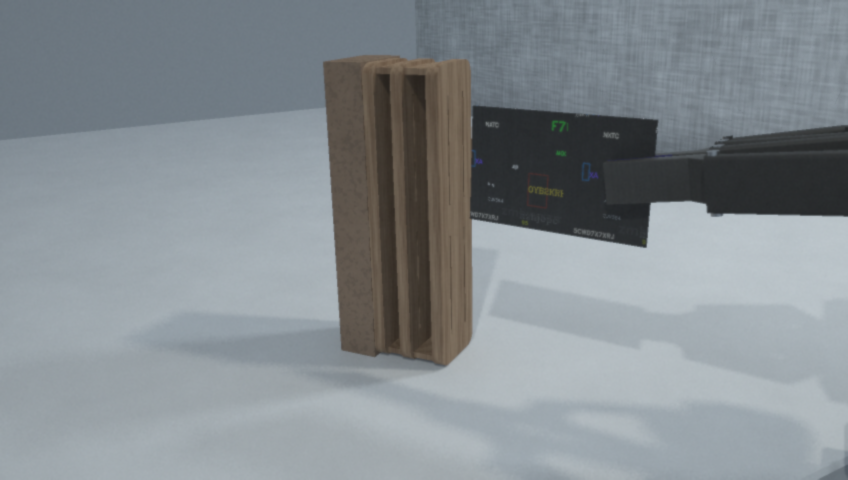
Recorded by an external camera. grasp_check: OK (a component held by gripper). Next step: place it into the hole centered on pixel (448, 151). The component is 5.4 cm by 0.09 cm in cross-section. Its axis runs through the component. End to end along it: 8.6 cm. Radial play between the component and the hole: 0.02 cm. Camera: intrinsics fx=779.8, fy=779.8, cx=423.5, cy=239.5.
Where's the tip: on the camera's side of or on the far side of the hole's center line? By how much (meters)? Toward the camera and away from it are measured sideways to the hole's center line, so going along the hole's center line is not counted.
camera's side, 0.0083 m
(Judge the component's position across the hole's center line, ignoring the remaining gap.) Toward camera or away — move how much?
8.3 mm away from the camera.
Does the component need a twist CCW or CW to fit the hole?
It needs a 2° twist CCW.
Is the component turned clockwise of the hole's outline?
Yes.
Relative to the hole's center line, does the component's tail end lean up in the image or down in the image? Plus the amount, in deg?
down, 2°
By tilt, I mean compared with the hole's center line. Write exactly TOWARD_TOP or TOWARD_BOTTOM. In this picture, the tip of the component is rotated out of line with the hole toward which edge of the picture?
TOWARD_TOP
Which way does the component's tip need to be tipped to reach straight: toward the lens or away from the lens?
Toward the lens, by 6°.
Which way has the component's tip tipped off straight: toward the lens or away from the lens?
Away from the lens, by 6°.
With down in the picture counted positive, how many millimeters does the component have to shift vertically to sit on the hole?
-4.7 mm
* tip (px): (471, 163)
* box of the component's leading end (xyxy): [469, 108, 473, 216]
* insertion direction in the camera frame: [-0.89, -0.12, 0.44]
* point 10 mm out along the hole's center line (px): (467, 152)
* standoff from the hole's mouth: 0.0159 m
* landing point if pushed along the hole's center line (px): (440, 160)
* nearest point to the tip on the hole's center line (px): (478, 153)
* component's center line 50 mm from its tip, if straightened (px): (575, 171)
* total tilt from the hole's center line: 6°
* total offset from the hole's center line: 0.0096 m
